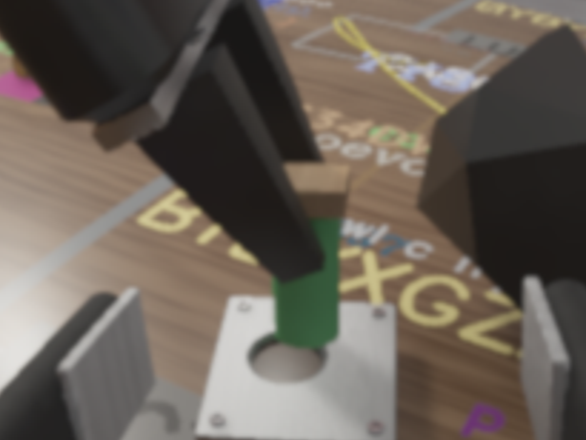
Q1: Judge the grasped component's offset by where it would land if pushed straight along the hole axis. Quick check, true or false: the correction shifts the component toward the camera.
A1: True

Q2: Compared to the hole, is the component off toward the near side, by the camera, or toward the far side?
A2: Toward the far side, 4 mm.

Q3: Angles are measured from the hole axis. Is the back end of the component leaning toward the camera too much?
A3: No

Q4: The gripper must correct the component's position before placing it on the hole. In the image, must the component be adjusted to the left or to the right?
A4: To the left
